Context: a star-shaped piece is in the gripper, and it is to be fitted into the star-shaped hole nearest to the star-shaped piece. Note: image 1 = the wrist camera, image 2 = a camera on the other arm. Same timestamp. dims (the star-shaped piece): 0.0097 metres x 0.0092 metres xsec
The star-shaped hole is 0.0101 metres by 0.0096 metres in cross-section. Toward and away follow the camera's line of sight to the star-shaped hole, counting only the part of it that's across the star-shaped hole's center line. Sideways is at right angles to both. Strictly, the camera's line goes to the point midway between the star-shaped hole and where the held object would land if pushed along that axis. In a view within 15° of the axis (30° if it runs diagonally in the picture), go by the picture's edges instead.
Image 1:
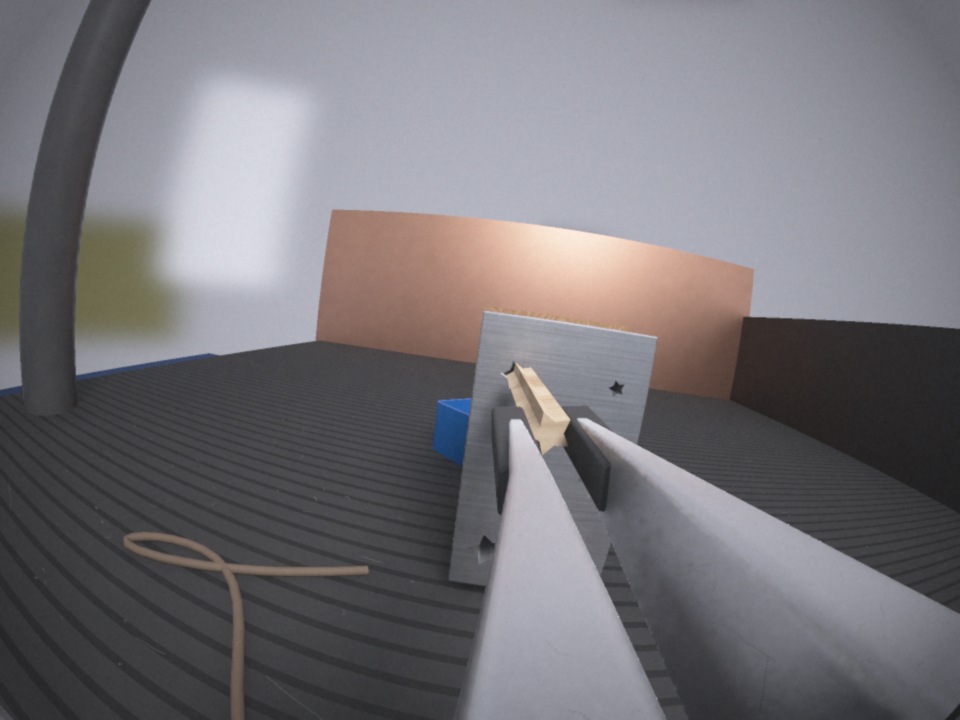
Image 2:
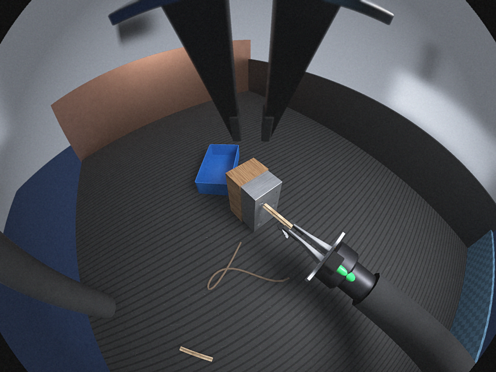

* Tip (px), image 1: (519, 375)
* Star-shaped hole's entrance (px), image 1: (515, 375)
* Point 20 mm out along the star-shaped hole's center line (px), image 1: (517, 384)
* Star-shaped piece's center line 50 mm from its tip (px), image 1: (538, 411)
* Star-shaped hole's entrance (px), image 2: (261, 203)
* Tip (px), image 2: (264, 205)
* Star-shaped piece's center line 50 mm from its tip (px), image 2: (284, 221)
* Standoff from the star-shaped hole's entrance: 7.9 mm
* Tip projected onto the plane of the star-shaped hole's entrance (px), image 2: (261, 202)
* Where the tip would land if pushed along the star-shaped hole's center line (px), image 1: (519, 372)

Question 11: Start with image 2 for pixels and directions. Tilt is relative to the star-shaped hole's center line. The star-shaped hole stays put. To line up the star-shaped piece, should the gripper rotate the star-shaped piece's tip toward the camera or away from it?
Rotate the tip 3° away from the camera.

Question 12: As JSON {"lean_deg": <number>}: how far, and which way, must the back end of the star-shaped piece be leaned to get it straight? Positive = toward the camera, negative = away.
{"lean_deg": 3}

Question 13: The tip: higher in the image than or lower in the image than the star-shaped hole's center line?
Higher

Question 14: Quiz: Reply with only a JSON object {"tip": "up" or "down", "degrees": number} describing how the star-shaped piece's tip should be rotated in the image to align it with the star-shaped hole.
{"tip": "up", "degrees": 3}

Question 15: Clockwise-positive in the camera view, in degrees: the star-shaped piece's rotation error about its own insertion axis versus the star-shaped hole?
-8°

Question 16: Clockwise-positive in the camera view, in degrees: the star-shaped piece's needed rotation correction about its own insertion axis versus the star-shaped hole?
8°

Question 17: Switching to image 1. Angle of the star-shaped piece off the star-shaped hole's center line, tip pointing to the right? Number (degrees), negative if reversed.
-4

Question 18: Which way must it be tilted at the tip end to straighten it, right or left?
right
